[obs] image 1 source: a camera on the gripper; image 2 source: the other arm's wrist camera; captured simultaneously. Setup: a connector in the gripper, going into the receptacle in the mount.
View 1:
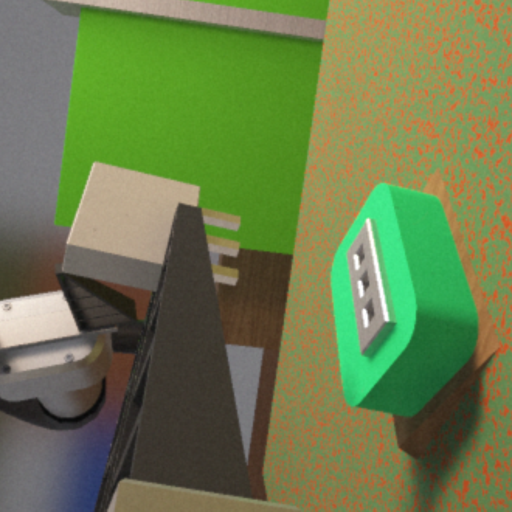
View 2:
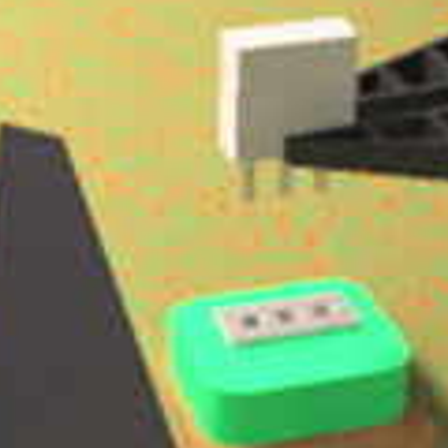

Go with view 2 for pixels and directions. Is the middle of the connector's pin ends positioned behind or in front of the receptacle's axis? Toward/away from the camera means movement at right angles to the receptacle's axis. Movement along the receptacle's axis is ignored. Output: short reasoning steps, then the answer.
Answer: View 2: tip at (284, 194), receptacle at (287, 315)
View 1: tip at (237, 249), receptacle at (363, 282)
Let g be the gap along the axis, d the offset away from view 2's camera, and s the offset to the right in view 2
s ≈ -1.8 mm
In view 2 it looks 24.5 mm out along the axis: 0.84 g + 0.54 d = 24.5
In view 1 it looks 28.4 mm out along the axis: 0.92 g - 0.36 d - 0.14 s = 28.4
Solving: g = 30.1 mm, d = -1.4 mm
Answer: In front
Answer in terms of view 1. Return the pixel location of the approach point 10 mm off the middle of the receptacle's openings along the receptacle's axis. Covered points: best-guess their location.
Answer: (322, 273)
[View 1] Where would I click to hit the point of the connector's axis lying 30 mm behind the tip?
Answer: (105, 219)
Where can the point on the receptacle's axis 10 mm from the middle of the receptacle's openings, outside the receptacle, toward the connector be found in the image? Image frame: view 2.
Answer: (289, 275)
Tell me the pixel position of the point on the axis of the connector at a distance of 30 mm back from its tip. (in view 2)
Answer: (289, 60)
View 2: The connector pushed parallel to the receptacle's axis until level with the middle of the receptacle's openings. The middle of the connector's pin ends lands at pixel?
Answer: (279, 318)
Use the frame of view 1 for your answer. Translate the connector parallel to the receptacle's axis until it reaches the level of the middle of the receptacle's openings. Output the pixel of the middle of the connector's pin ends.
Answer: (361, 277)
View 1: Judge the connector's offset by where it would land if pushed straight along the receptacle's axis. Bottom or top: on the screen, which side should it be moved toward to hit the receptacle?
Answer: bottom
